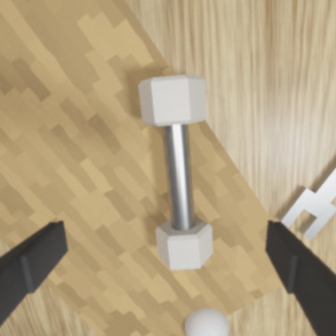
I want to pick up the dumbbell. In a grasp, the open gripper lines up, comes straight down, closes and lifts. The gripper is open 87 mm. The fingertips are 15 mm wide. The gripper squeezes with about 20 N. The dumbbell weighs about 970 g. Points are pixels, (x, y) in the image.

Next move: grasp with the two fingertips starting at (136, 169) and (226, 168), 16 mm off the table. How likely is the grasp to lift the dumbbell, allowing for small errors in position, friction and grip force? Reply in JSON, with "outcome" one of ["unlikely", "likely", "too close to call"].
{"outcome": "likely"}
